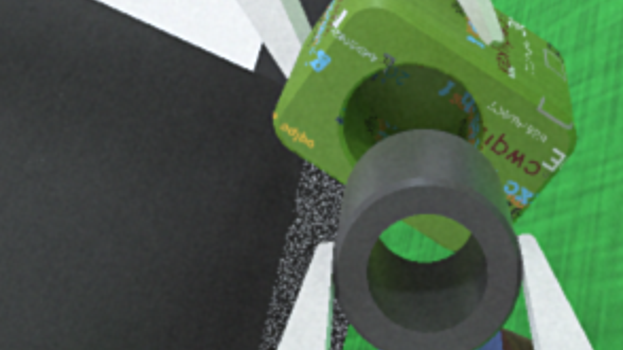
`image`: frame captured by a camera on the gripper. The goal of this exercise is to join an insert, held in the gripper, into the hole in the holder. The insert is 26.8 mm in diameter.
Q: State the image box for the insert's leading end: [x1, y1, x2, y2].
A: [341, 129, 506, 291]
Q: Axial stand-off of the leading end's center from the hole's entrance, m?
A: 0.028 m
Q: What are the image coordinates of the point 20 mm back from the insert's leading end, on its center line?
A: (427, 271)
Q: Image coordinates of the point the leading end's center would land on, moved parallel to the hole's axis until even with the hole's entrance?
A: (433, 119)
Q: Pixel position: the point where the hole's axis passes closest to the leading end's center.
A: (399, 224)
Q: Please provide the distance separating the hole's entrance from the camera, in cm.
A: 18.7 cm
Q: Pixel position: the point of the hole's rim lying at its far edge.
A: (405, 192)
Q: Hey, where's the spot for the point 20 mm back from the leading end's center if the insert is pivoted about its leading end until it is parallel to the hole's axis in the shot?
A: (414, 298)
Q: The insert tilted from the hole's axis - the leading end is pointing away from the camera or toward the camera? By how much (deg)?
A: away, 12.6°
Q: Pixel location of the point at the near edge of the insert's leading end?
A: (433, 129)
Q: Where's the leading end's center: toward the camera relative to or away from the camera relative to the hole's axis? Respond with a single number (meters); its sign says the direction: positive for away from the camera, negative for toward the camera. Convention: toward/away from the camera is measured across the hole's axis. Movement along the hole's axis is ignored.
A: -0.003
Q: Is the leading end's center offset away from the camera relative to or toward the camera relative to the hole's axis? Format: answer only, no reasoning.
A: toward
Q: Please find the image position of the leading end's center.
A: (424, 210)
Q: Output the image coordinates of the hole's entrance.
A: (412, 131)
